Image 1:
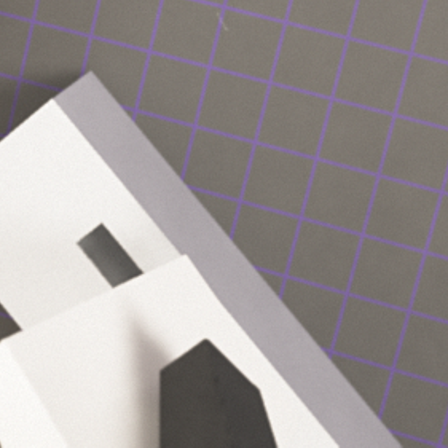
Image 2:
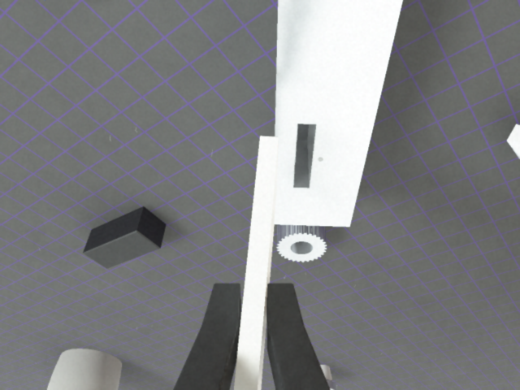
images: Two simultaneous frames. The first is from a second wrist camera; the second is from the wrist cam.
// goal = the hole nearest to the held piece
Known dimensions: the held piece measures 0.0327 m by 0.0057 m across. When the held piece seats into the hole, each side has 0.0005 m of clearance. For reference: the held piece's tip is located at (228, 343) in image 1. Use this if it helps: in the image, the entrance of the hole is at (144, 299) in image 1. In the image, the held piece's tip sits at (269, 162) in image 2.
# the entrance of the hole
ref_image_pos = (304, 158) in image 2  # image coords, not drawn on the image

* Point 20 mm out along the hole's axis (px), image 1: (126, 348)
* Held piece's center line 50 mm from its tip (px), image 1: (148, 429)
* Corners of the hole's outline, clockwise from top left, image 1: (76, 242), (101, 222), (212, 357), (186, 377)
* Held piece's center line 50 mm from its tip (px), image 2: (256, 307)
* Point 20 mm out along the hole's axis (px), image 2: (305, 197)
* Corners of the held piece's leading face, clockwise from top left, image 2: (260, 135), (278, 136), (277, 184), (262, 184)
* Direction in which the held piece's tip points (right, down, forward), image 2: [0.09, -0.90, 0.44]
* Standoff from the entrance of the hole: 14.8 mm
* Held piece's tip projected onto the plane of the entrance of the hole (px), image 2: (270, 134)
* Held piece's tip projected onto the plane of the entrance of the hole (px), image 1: (233, 307)

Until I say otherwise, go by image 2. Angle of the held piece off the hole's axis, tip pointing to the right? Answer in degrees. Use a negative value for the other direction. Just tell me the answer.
3

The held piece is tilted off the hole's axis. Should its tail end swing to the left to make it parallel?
No

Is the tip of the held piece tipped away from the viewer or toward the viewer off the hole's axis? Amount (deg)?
Toward, 16 degrees

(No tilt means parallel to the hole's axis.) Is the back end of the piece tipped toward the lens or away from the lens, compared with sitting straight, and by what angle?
Away from the lens, 16°

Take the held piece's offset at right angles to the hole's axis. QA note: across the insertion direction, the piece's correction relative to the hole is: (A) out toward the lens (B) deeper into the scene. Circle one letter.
B
